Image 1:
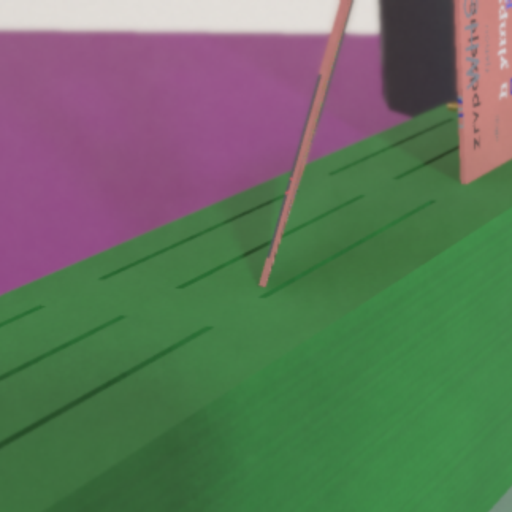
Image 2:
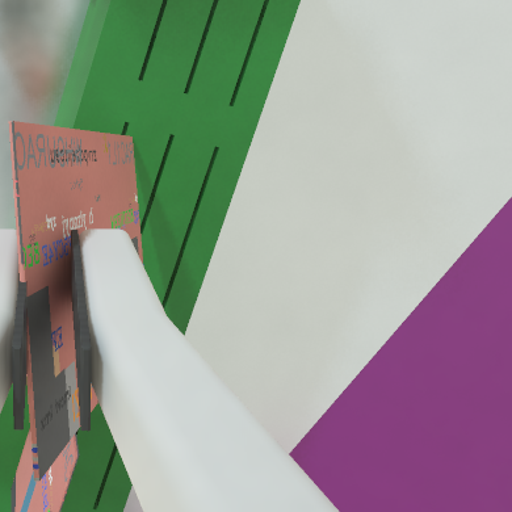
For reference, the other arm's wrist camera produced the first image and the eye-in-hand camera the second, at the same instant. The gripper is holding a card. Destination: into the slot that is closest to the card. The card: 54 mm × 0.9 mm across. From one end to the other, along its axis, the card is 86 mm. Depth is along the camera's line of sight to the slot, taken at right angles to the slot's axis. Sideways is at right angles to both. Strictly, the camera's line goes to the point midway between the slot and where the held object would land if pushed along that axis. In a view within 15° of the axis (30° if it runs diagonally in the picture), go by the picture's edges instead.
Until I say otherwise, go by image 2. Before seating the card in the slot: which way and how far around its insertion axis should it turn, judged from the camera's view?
clockwise 23°
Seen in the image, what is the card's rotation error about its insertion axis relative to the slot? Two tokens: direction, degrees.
anticlockwise 23
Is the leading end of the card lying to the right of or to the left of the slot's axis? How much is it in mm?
left, 2.4 mm
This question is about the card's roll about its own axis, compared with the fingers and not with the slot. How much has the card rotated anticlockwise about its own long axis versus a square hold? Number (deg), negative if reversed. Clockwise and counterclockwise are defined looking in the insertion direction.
4
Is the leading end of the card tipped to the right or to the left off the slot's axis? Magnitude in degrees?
right, 13 degrees
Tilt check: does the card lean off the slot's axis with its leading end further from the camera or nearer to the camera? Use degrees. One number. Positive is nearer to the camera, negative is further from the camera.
-23
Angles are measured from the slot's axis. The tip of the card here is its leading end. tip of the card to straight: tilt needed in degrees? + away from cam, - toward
-23°
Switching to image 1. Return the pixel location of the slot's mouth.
(281, 236)
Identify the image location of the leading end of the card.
(293, 190)
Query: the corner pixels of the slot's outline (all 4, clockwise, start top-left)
(179, 285), (357, 196), (363, 197), (186, 286)
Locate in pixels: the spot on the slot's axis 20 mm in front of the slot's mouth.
(268, 105)
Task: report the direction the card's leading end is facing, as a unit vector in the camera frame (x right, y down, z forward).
[-0.32, 0.72, 0.61]
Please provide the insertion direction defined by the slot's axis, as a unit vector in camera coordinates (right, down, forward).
[0.04, 0.91, 0.40]
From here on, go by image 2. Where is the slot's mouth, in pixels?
(143, 223)
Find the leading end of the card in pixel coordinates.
(139, 233)
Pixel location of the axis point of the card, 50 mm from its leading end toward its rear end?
(89, 261)
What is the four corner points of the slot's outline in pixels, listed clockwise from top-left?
(169, 137), (173, 138), (119, 305), (115, 304)
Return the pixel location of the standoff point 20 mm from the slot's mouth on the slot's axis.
(158, 249)
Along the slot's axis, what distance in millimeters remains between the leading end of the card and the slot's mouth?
7.2 mm
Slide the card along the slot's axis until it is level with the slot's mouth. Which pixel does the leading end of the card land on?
(134, 224)
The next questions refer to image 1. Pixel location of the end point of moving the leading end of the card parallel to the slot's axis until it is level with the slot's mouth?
(297, 236)
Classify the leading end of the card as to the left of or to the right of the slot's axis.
right
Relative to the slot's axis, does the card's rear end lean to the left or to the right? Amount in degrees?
right, 18 degrees
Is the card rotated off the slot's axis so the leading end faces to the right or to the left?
left
